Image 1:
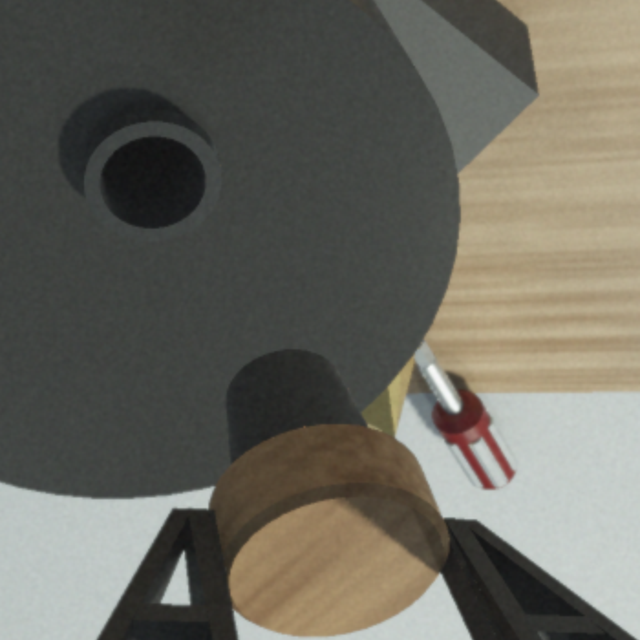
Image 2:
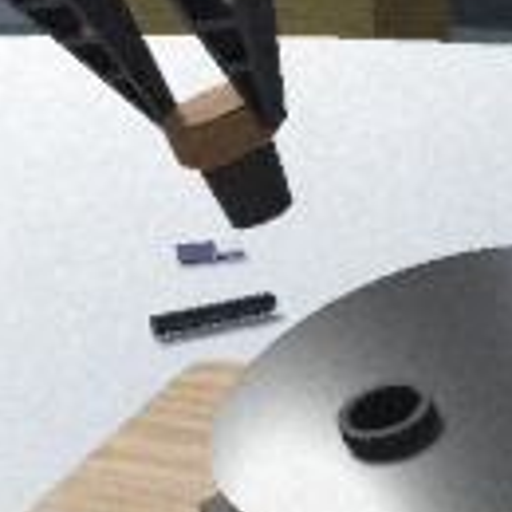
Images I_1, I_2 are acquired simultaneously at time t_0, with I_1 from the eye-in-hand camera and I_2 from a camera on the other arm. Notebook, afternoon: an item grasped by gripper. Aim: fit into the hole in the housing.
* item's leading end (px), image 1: [283, 394]
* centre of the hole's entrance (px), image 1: [152, 183]
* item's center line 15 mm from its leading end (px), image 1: [309, 479]
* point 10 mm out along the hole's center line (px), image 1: [155, 214]
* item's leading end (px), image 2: [262, 212]
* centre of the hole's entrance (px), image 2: [383, 407]
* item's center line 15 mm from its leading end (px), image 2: [236, 154]
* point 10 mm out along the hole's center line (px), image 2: [371, 373]
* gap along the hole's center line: 0.0535 m
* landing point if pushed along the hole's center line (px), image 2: [336, 401]
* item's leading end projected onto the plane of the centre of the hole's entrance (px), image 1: [237, 186]

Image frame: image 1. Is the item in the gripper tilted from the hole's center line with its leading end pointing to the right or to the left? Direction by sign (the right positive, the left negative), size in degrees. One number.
-3

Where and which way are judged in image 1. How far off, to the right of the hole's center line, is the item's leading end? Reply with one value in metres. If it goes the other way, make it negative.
0.0143

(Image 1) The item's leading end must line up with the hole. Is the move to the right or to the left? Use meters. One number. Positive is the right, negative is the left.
-0.0143

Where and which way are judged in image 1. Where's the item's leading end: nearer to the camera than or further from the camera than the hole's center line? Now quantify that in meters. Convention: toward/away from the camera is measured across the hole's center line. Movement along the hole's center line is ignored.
further, 0.0033 m

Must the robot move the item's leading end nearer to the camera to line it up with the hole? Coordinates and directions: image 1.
yes
